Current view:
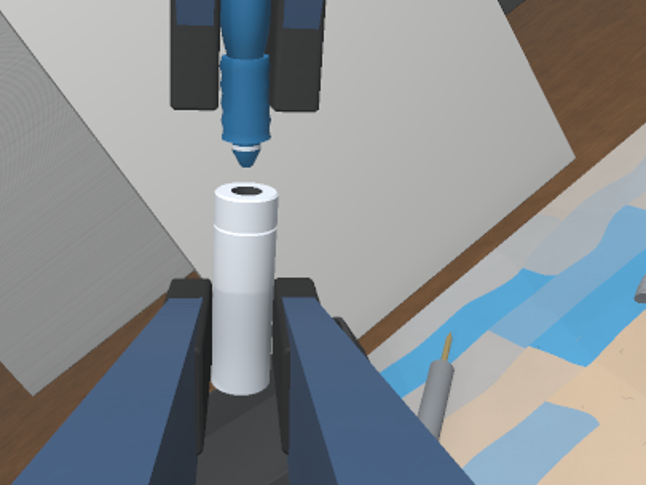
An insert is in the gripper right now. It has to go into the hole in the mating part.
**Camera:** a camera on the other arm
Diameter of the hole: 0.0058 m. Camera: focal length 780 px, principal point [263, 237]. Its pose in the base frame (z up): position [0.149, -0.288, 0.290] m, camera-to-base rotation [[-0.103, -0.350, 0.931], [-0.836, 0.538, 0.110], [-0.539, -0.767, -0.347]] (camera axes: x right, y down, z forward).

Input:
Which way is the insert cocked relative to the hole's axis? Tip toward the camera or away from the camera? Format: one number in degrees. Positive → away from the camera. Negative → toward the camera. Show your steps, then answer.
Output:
If it were straight, the insert would be seen about 75° from end-on
It's seen about 73° from end-on
Its back end leans 75 - 73 = 2° toward the camera, so its tip points away from the camera
Answer: 2

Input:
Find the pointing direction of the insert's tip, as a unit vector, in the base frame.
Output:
[0.03, 0.54, -0.84]

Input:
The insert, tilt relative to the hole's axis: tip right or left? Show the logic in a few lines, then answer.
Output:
Tip at [246, 165]
20 mm back along its center line: [245, 54]
If it were straight, that would be at [250, 53]
The difference has a component of 5.1 px left
At about 5.78 px/mm, that's 5.1 / 5.78 = 0.9 mm
Its back end leans asin(0.9 / 20) = 3° that way, so its tip points right
Answer: right
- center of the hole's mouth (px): [246, 190]
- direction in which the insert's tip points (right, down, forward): [0.00, 0.93, 0.38]
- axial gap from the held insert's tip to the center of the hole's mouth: 4.8 mm
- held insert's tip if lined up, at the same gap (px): [247, 165]
